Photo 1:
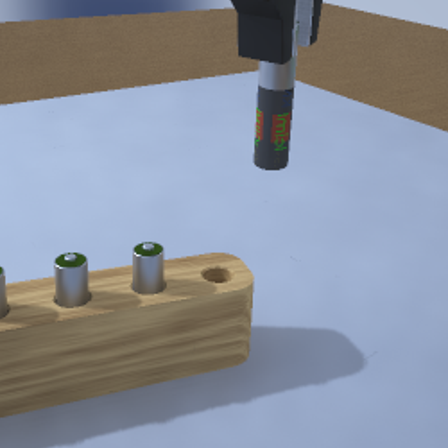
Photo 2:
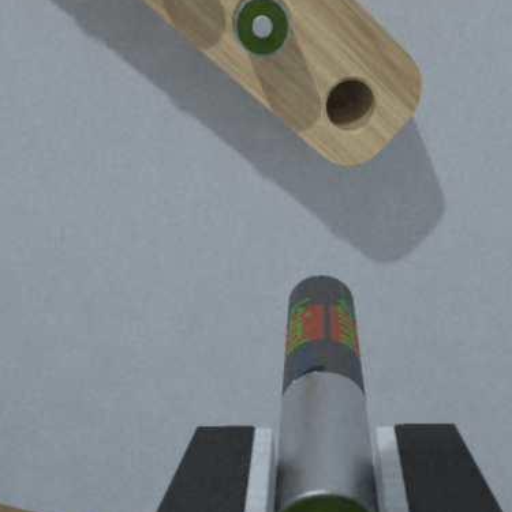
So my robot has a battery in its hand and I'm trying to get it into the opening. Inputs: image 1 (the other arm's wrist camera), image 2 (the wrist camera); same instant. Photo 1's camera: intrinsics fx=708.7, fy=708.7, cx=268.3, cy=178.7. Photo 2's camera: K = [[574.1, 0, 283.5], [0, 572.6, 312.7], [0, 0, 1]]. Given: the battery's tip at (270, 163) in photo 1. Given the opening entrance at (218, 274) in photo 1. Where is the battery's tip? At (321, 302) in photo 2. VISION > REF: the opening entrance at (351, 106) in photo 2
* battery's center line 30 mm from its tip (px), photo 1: (277, 69)
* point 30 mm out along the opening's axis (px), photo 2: (375, 134)
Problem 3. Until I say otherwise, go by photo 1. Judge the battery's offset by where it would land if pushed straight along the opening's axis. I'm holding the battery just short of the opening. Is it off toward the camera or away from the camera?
It's off toward the camera.
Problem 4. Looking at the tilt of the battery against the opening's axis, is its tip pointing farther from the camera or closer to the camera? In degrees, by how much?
farther, 5°
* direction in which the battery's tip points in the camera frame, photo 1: [-0.06, 0.89, 0.46]
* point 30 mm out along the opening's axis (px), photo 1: (221, 196)
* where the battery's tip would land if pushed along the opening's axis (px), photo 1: (261, 305)
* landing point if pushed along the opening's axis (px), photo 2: (300, 204)
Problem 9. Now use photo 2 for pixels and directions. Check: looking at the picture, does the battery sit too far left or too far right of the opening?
Too far left
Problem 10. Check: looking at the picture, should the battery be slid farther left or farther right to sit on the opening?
Farther right
